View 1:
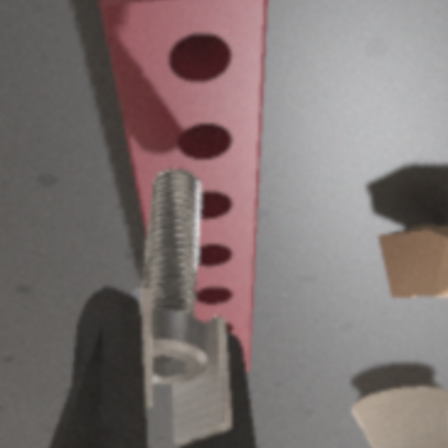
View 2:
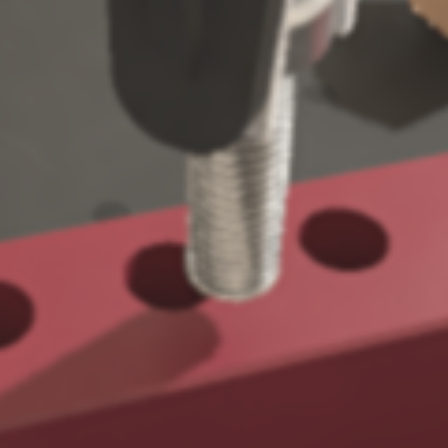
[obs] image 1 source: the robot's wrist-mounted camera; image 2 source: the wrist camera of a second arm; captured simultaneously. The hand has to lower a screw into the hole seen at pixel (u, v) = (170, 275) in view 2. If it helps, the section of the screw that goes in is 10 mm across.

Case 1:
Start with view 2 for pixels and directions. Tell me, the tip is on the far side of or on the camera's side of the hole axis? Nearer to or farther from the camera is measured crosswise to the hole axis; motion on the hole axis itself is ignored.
Camera's side
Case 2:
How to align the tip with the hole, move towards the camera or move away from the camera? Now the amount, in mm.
Away, 3.7 mm
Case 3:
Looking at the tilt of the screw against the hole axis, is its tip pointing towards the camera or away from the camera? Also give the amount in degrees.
Away, 6 degrees
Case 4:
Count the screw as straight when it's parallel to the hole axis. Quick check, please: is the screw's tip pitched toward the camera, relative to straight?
No
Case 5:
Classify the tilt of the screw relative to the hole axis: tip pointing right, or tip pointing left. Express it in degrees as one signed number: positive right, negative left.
2
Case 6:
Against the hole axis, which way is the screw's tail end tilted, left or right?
Left
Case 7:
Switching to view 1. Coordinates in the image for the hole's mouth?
(204, 142)
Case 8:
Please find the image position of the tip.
(176, 183)
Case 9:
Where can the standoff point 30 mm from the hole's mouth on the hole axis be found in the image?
(212, 273)
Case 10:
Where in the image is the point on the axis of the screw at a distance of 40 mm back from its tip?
(163, 360)
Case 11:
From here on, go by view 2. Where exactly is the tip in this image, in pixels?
(232, 266)
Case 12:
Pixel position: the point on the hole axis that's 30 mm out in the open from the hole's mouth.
(183, 61)
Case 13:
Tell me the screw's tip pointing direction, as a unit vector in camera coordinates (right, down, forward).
[0.01, 0.67, 0.74]
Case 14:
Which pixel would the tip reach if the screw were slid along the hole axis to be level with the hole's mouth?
(228, 304)
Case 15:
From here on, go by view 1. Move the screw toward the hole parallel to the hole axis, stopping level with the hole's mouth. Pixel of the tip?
(176, 160)
